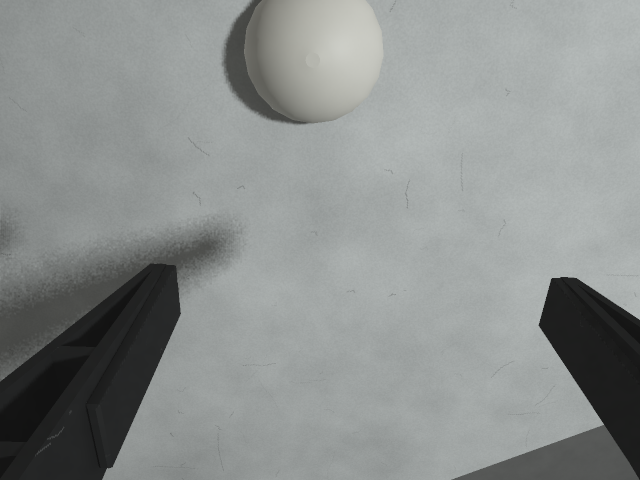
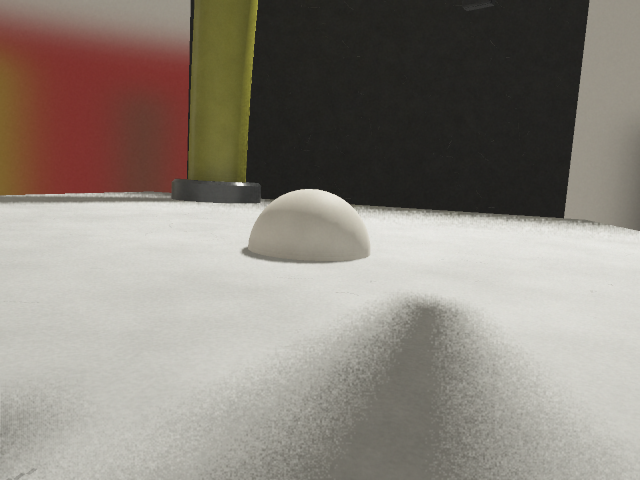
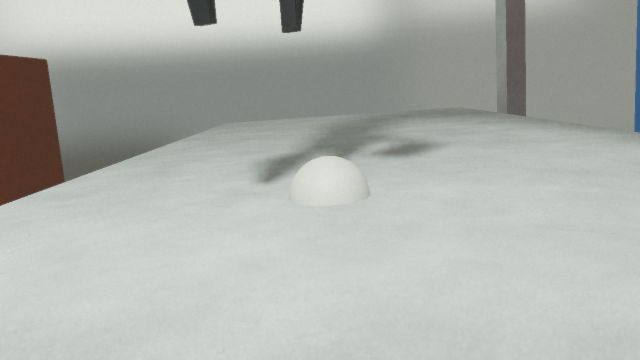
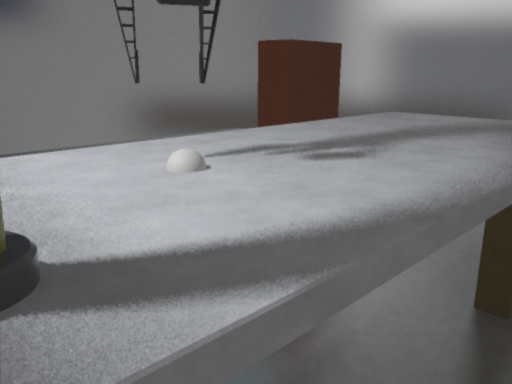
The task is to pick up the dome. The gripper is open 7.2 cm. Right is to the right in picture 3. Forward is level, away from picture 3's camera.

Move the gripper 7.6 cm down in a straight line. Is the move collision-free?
Yes.
